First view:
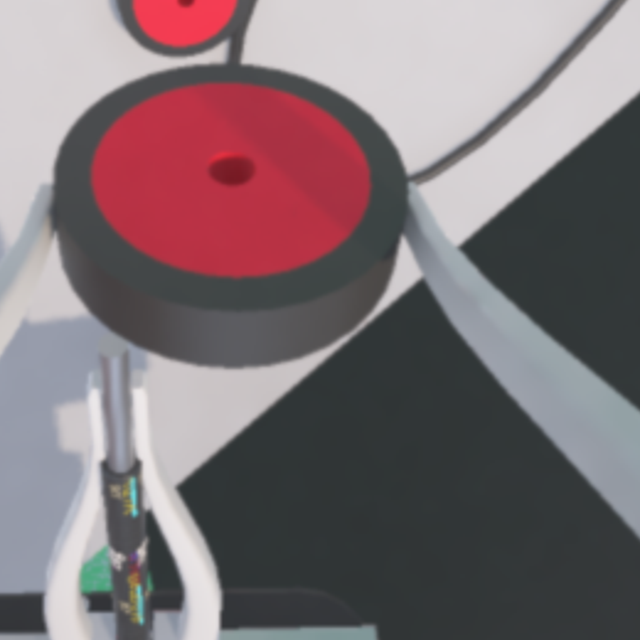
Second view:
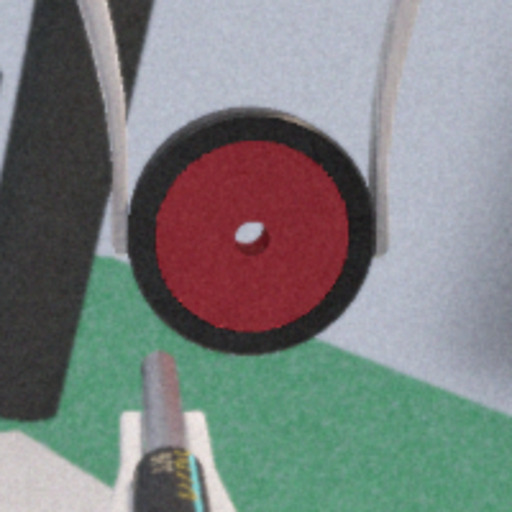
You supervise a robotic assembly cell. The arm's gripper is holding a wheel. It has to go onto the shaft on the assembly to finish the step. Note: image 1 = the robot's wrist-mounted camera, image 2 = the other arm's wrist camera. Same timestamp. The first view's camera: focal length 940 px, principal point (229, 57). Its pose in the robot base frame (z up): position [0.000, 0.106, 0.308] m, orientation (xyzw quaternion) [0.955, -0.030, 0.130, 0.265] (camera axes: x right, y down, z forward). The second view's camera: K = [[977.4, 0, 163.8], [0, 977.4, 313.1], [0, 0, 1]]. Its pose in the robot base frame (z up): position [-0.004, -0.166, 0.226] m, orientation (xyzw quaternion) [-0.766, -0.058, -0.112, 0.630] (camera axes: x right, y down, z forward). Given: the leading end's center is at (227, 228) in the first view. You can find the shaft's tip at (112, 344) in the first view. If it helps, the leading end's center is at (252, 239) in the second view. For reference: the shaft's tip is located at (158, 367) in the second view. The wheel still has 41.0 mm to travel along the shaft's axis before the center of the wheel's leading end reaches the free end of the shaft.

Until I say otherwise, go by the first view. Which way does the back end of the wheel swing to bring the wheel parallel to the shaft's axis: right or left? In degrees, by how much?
1° left
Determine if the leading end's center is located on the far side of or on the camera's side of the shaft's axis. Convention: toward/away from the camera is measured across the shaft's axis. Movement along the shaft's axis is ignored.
Camera's side
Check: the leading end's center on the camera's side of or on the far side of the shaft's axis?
Camera's side
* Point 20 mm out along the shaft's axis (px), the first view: (107, 268)
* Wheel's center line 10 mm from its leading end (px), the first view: (231, 176)
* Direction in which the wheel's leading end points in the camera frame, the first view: [-0.04, 0.80, 0.59]
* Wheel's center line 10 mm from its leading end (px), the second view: (246, 228)
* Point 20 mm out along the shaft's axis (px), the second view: (155, 327)
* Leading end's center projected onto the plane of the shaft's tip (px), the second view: (286, 299)
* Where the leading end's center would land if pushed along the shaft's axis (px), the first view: (221, 399)
